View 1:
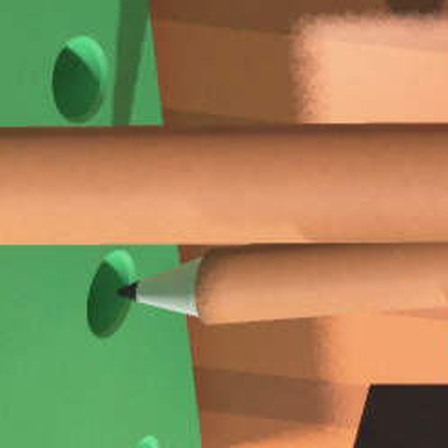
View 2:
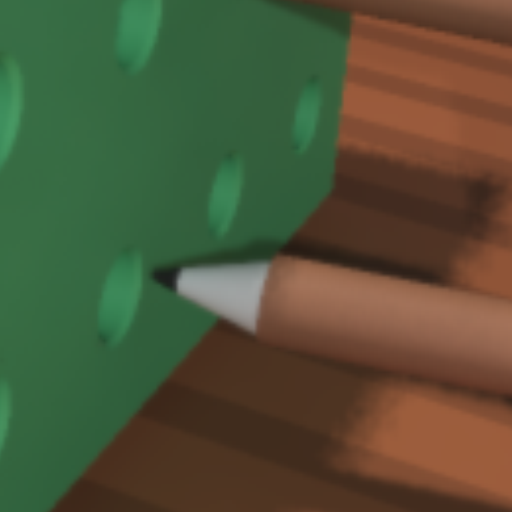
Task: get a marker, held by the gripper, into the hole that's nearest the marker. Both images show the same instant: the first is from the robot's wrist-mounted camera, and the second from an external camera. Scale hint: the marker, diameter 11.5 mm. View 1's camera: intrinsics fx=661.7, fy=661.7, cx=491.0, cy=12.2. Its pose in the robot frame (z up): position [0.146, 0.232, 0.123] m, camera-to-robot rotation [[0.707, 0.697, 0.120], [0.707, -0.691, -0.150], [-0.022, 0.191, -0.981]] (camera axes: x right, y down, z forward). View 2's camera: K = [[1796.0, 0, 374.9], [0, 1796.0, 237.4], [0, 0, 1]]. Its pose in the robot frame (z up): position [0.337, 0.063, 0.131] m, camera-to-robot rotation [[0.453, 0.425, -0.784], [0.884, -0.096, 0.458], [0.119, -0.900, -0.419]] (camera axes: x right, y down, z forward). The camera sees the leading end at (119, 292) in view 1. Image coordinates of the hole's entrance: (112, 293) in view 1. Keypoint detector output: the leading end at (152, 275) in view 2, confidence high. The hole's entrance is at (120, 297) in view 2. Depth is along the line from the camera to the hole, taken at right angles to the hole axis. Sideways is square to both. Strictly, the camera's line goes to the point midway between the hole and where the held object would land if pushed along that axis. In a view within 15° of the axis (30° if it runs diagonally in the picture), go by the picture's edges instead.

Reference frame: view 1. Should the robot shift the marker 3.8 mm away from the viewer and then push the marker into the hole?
Not yet. Swing the marker's rear end 4° toward the bottom of the picture and 3° away from the viewer, pivoting on its leading end. Then make that move, and push it straight in.
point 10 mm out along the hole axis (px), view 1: (171, 293)
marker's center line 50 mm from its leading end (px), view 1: (425, 268)
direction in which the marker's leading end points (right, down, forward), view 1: [-0.99, 0.09, 0.04]
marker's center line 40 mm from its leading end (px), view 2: (460, 337)
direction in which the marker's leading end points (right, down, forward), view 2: [-0.97, -0.19, 0.14]
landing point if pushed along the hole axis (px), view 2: (129, 269)
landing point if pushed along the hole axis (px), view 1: (99, 292)

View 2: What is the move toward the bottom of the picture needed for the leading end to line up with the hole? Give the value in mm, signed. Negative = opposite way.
3.7

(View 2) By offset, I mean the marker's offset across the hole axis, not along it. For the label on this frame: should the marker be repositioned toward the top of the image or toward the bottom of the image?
Bottom
